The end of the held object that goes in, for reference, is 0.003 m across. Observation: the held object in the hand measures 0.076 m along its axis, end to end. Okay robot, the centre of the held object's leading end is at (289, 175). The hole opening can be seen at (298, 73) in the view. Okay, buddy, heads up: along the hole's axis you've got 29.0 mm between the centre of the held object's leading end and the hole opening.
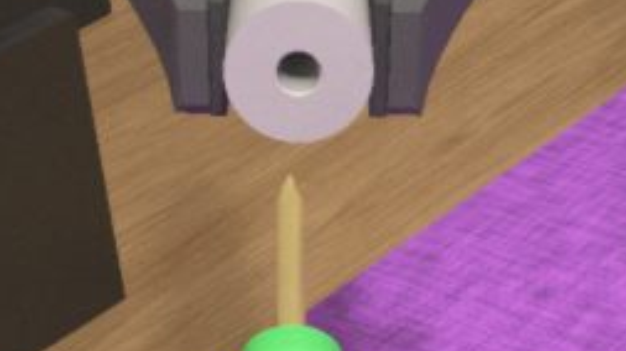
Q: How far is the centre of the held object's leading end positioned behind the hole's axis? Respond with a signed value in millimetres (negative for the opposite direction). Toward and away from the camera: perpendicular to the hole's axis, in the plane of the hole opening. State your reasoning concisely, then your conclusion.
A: Tip at (289, 175), hole at (298, 73)
Gap along the axis ≈ 29.0 mm
Pushed straight in, it lands at (291, 65)
Its miss has a component of 8.0 px toward the viewer
Scale that way ≈ 7.75 px/mm
Offset = 8.0 / 7.75 = 1.0 mm
So: -1.0
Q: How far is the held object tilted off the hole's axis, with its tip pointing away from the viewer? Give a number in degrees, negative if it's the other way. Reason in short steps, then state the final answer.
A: Tip at (289, 175)
20 mm back along its center line: (291, 307)
If it were straight, that would be at (287, 268)
The difference has a component of 41.8 px away from the viewer
At about 8.57 px/mm, that's 41.8 / 8.57 = 4.9 mm
Its back end leans asin(4.9 / 20) = 14° that way, so its tip points toward the viewer
So: -14
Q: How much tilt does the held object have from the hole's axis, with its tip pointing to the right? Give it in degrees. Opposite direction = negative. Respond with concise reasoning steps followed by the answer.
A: Tip at (289, 175)
20 mm back along its center line: (291, 307)
If it were straight, that would be at (287, 268)
The difference has a component of 4.4 px to the right
At about 9.87 px/mm, that's 4.4 / 9.87 = 0.4 mm
Its back end leans asin(0.4 / 20) = 1° that way, so its tip points to the left
So: -1
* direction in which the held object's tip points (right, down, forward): [-0.01, -0.80, 0.60]
